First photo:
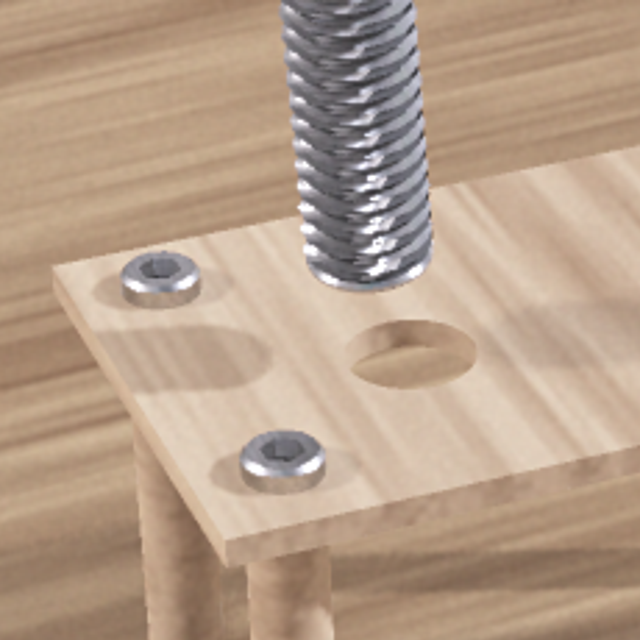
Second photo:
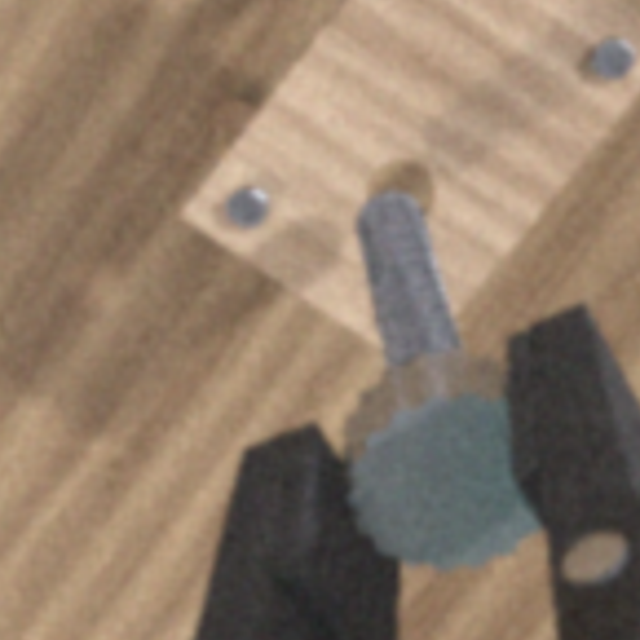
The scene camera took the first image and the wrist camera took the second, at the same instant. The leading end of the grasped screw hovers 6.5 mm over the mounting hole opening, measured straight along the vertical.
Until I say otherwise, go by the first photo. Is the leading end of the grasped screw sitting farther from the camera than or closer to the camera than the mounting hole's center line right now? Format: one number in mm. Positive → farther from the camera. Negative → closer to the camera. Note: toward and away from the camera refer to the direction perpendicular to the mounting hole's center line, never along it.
0.3
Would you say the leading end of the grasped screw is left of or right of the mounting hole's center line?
left
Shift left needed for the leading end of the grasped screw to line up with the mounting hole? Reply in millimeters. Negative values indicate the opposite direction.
-2.3
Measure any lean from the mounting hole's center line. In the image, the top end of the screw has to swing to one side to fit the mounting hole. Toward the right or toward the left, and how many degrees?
Toward the right, 3°
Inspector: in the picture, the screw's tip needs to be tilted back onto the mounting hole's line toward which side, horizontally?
Left
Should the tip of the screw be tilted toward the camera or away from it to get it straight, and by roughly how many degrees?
Toward the camera, 4°
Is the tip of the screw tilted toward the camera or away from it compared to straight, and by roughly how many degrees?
Away from the camera, 4°
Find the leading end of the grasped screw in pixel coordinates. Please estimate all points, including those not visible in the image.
(370, 259)
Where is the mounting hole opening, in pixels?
(410, 353)
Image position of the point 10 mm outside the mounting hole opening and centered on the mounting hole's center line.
(406, 209)
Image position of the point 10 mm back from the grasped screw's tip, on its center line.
(357, 116)
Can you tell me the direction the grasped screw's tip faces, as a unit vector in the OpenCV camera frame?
[0.05, 0.74, 0.67]
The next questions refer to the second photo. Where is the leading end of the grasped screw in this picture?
(389, 221)
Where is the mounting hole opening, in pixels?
(401, 192)
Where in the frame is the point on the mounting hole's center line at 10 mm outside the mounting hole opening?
(411, 224)
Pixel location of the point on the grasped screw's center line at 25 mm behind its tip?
(418, 333)
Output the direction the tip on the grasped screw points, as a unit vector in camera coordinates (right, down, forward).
[-0.14, -0.49, 0.86]
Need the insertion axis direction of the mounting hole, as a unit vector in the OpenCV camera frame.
[-0.14, -0.41, 0.90]
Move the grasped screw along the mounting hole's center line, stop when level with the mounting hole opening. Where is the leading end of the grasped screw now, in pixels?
(383, 200)
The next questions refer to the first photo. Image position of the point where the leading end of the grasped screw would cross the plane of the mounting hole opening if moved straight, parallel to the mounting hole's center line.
(373, 352)
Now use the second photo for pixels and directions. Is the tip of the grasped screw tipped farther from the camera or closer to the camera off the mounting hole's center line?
closer
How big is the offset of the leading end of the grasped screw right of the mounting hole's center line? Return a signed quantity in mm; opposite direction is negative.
-2.3
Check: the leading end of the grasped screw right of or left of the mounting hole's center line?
left
